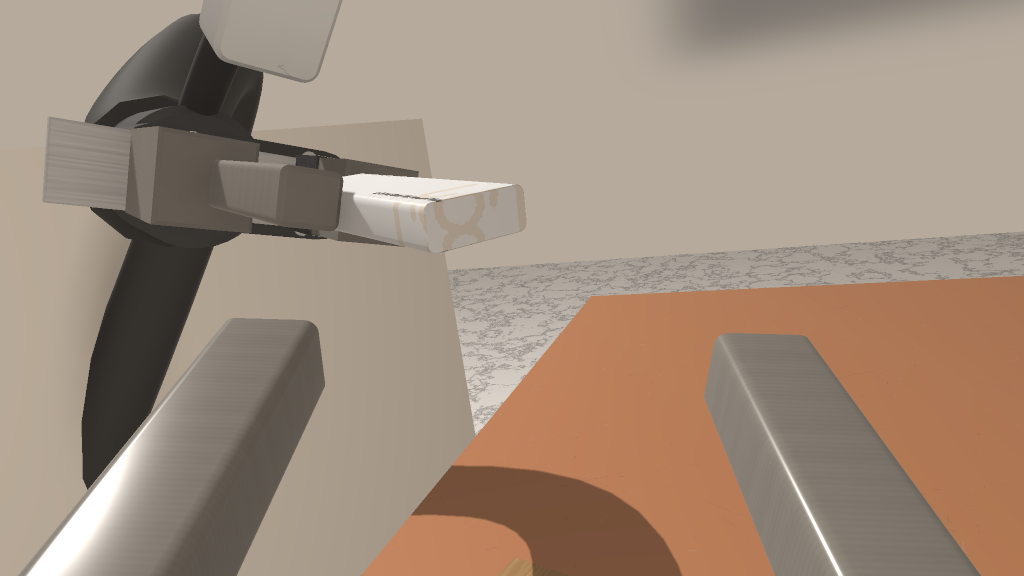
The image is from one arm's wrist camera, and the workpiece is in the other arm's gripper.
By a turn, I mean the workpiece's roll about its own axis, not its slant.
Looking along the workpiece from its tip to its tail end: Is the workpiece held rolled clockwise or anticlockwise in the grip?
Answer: anticlockwise

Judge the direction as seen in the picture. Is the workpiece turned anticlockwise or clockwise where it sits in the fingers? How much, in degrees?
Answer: anticlockwise, 17.1°
